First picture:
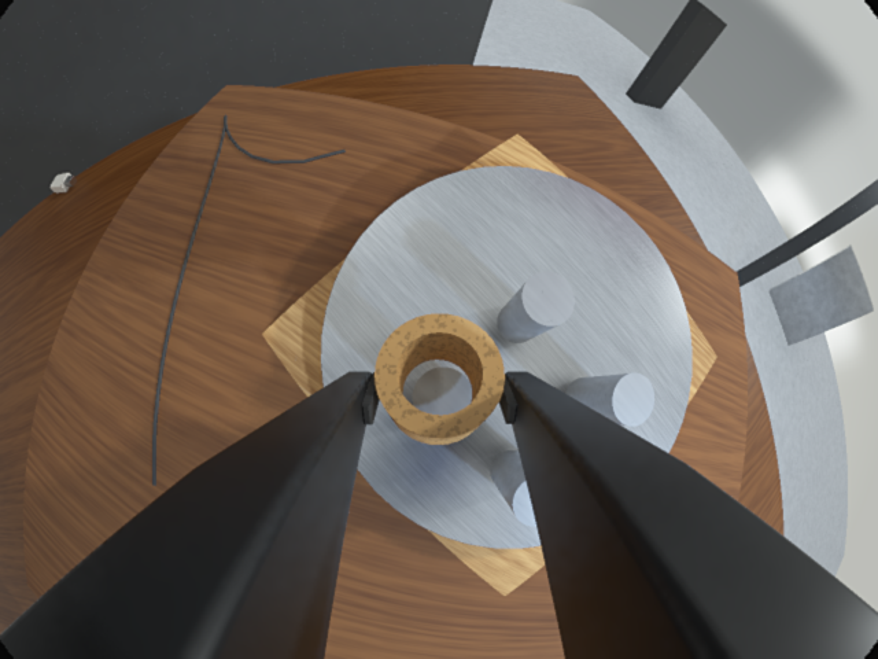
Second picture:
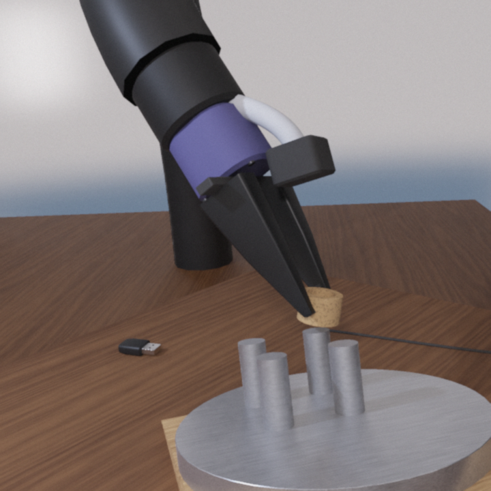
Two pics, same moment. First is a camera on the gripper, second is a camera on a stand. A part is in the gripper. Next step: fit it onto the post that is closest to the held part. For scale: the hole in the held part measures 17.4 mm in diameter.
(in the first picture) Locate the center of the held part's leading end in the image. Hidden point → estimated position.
(437, 392)
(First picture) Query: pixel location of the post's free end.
(443, 397)
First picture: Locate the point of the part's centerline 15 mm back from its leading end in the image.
(439, 375)
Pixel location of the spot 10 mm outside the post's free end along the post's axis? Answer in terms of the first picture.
(444, 399)
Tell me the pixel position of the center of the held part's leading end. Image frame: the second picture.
(317, 320)
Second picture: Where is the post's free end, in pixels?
(315, 330)
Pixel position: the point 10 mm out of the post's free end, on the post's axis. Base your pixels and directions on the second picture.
(314, 314)
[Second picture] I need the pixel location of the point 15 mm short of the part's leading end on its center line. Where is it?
(321, 297)
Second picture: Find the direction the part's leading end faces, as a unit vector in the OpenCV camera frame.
[-0.11, 0.98, 0.19]
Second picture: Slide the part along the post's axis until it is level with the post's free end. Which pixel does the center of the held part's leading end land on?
(319, 329)
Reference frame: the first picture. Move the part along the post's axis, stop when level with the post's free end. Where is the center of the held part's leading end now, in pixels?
(437, 392)
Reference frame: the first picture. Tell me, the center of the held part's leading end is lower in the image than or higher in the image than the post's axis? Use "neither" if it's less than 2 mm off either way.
neither
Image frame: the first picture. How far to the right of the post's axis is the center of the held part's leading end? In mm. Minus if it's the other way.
-1.6
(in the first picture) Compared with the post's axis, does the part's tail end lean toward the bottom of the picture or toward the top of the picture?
Up
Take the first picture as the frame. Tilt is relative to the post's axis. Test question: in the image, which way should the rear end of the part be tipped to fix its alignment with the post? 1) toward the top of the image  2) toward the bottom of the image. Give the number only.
2
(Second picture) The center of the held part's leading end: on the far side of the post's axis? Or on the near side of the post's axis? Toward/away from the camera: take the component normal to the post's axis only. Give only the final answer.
Far side
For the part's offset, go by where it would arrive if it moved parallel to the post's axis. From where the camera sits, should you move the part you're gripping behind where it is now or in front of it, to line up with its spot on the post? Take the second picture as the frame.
In front
